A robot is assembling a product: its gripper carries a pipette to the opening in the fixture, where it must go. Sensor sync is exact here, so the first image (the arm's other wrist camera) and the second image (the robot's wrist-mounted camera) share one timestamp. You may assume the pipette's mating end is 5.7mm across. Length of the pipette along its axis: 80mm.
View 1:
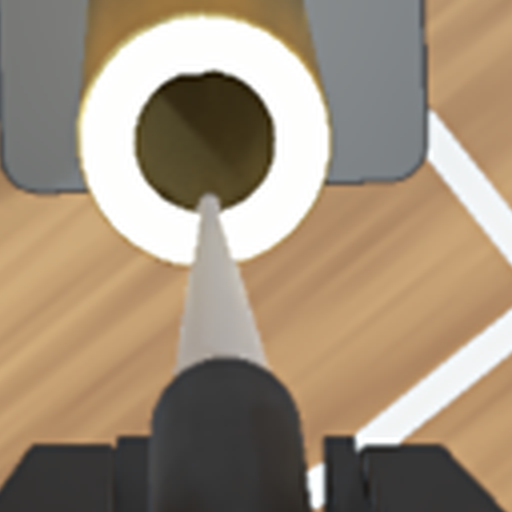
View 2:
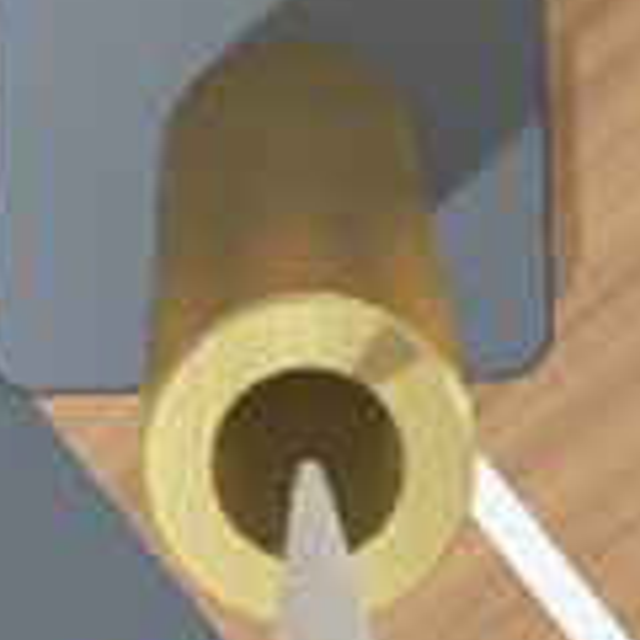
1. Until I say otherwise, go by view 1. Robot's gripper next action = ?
Shift the pipette 1.8 mm closer to the camera. Then slide it straight in.

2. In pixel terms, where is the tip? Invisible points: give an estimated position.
x=208, y=204

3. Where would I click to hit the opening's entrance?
x=205, y=141

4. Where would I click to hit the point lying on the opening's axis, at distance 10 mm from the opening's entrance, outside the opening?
x=208, y=191

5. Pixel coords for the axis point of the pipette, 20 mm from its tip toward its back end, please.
x=217, y=324

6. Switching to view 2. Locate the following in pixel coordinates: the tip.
x=310, y=473

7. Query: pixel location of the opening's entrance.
x=308, y=464

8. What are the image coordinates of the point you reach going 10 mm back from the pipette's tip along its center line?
x=315, y=548

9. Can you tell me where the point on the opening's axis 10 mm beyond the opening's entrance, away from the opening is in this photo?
x=313, y=535

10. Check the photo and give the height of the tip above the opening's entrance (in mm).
6.9

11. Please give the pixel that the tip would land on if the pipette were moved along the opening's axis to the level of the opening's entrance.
x=306, y=427

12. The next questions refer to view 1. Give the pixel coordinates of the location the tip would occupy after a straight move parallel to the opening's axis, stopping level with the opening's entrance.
x=206, y=169
